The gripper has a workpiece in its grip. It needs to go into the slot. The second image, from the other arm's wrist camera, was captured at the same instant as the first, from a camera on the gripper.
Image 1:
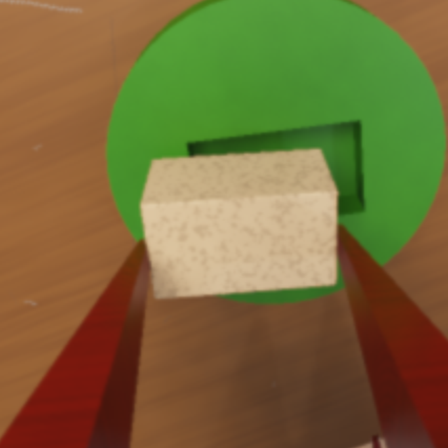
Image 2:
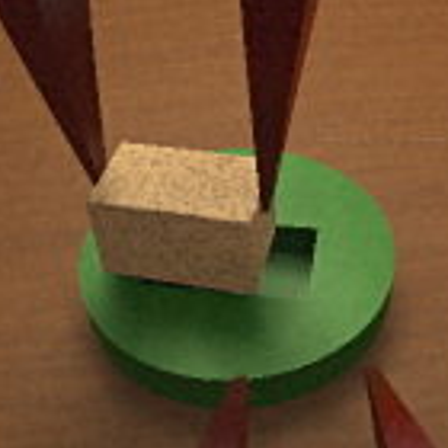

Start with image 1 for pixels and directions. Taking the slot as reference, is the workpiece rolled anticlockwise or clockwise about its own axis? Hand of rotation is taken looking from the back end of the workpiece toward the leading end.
Clockwise
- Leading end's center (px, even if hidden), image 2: [190, 251]
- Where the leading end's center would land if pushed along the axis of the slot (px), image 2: [191, 257]
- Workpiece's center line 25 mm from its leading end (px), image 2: [181, 184]
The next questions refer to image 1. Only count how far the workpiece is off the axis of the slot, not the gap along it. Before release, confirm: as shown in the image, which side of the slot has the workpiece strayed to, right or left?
Left
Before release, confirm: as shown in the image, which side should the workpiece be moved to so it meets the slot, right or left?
Right
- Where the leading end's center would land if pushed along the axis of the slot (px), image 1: [239, 192]
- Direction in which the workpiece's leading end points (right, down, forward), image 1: [-0.10, -0.44, 0.89]
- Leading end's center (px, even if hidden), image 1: [240, 196]
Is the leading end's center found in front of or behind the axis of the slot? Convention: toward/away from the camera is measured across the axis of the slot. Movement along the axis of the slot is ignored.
Behind
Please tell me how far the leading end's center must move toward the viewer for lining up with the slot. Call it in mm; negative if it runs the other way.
+2
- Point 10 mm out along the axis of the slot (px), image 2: [229, 230]
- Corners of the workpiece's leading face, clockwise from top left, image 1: [154, 160], [318, 150], [318, 230], [166, 241]
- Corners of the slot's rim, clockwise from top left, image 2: [165, 215], [318, 228], [306, 301], [140, 284]
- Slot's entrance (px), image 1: [279, 179]
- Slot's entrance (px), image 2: [231, 255]
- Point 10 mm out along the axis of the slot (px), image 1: [283, 195]
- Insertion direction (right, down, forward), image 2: [-0.07, 0.62, 0.78]
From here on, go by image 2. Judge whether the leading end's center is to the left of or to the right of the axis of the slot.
Left
